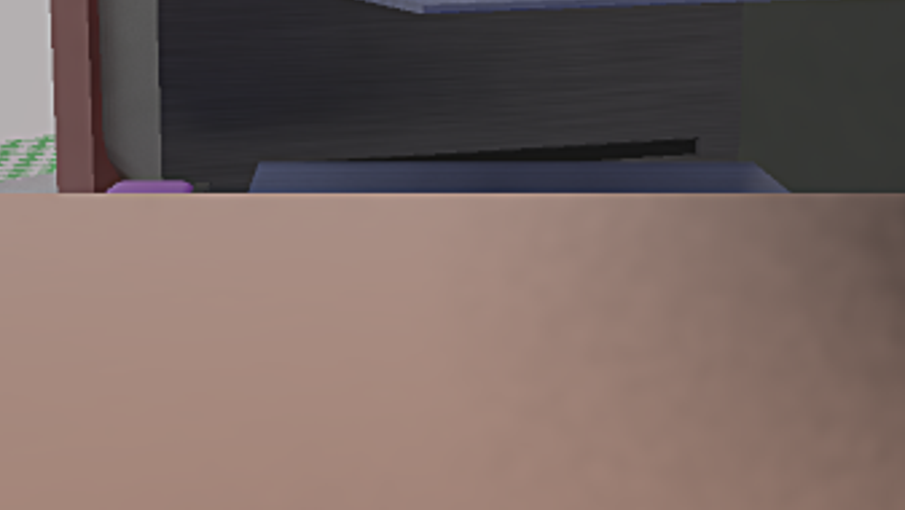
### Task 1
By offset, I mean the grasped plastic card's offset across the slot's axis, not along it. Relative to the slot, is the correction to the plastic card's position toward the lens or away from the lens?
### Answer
Away from the lens
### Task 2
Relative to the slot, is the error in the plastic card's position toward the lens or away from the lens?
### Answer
Toward the lens
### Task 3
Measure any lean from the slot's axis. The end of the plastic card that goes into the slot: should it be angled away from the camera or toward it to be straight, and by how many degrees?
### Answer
Toward the camera, 17°
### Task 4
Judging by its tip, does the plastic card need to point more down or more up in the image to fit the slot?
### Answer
down
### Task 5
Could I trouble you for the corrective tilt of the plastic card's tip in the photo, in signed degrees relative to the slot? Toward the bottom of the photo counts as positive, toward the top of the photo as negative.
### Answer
+7°
